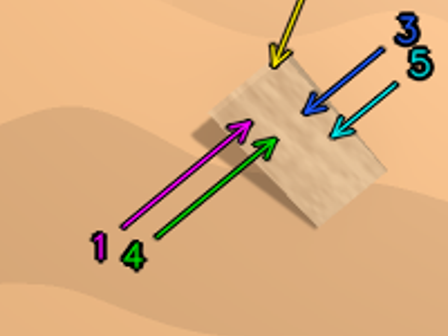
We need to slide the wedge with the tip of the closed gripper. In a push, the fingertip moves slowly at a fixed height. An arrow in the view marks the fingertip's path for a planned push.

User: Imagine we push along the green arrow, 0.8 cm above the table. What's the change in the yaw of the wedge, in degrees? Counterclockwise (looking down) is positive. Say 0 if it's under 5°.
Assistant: 0
